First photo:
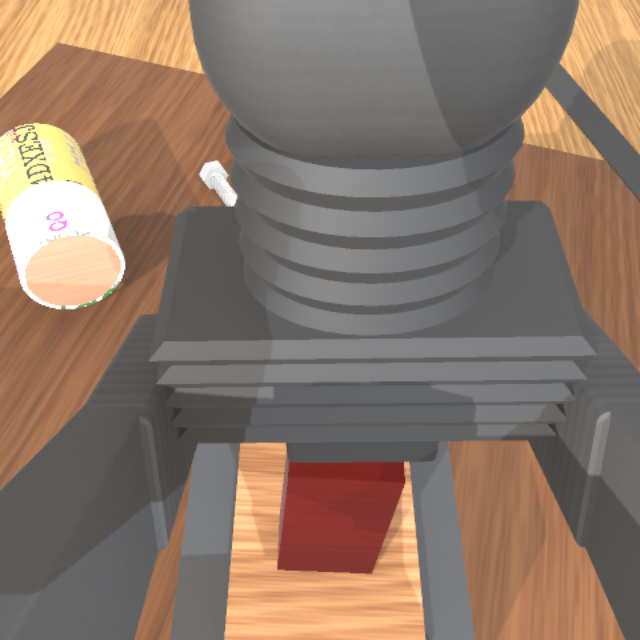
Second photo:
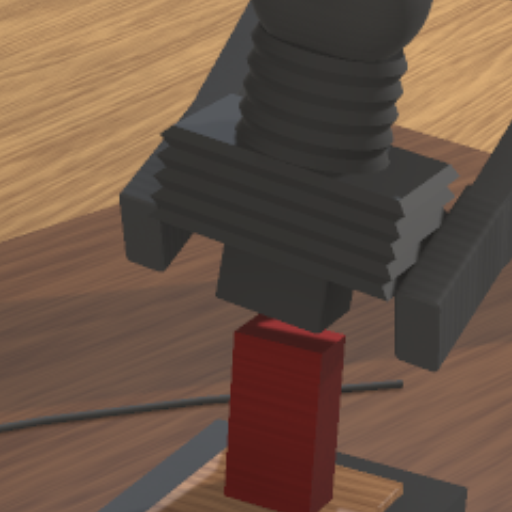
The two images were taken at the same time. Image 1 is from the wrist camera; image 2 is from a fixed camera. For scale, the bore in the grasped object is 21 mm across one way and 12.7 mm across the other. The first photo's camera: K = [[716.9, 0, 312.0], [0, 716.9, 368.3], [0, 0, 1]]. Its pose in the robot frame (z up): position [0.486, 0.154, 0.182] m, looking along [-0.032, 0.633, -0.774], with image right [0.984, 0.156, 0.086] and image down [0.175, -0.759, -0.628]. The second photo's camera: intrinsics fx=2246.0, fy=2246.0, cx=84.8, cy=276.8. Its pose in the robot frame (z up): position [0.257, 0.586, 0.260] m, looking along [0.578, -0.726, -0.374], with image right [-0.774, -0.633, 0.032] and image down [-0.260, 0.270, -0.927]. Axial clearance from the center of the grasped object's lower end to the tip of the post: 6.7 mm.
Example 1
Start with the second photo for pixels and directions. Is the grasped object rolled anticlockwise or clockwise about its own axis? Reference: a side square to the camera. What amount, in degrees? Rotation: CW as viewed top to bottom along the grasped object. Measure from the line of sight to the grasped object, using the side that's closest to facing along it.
Clockwise, 21.9°

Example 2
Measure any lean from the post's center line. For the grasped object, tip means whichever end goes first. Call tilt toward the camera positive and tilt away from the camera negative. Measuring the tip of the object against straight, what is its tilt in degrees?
-2.9°

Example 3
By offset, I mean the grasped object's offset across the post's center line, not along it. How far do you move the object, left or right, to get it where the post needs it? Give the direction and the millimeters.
2.0 mm right

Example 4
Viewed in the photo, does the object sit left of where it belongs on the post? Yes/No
Yes

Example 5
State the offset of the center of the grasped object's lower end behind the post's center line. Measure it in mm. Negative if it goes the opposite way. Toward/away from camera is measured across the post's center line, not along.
-0.6

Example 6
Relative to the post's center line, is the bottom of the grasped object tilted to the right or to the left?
Left

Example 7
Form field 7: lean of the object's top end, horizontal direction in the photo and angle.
Right, 5.7°
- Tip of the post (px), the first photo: [346, 450]
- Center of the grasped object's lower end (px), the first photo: [360, 422]
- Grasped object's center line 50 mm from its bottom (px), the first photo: [371, 172]
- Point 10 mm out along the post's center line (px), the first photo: [353, 417]
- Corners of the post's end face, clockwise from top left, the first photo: [289, 419], [400, 425], [405, 482], [288, 476]
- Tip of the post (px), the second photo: [289, 333]
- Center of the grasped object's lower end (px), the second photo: [282, 303]
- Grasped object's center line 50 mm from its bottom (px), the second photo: [323, 77]
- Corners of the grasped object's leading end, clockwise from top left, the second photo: [213, 297], [248, 273], [351, 310], [318, 335]
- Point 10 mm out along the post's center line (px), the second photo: [293, 288]
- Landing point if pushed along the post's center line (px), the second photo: [280, 333]
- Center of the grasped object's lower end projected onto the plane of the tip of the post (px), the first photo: [354, 444]

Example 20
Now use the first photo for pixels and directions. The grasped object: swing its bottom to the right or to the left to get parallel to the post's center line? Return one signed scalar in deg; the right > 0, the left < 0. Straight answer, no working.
-6.3
